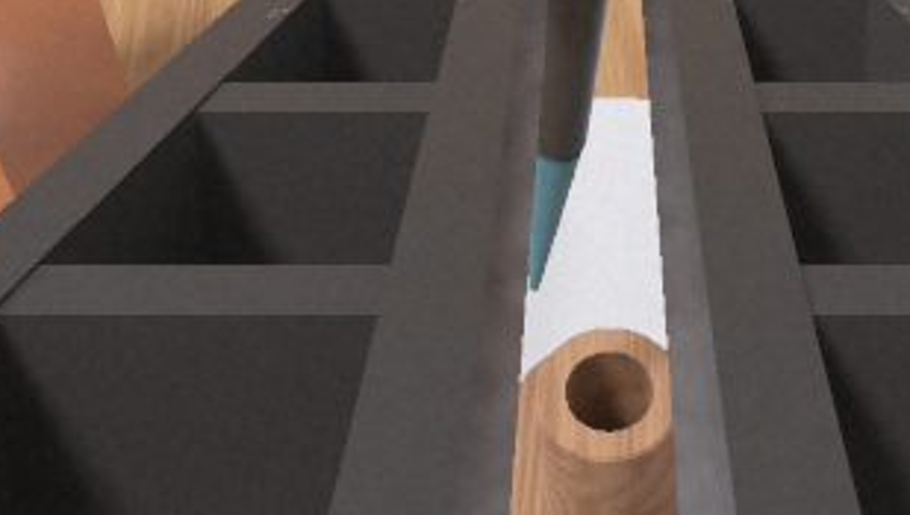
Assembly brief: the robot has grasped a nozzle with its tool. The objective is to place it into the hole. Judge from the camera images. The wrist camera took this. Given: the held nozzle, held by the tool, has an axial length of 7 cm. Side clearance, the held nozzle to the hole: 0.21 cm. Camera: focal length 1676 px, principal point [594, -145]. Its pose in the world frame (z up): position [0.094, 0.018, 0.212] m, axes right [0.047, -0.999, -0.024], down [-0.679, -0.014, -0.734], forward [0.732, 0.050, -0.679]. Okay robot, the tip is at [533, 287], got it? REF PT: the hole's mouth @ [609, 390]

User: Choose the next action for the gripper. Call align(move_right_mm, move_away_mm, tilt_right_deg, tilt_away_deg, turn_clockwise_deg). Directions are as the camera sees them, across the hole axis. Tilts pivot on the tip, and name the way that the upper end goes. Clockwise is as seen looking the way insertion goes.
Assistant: align(7.5, -0.1, -9, -10, 0)
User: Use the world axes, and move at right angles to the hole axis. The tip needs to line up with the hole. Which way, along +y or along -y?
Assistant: -y
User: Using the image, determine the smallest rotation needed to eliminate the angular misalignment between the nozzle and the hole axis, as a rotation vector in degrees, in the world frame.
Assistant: [-8, -10, 0]
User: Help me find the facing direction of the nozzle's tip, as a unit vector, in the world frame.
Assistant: [-0.18, 0.13, -0.97]
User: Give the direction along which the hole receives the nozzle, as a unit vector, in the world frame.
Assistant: [0.00, 0.00, -1.00]
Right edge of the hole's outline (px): [653, 387]
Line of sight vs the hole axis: 30 deg
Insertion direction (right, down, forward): [0.02, 0.73, 0.68]
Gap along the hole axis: 21.8 mm
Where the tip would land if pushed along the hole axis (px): [543, 394]
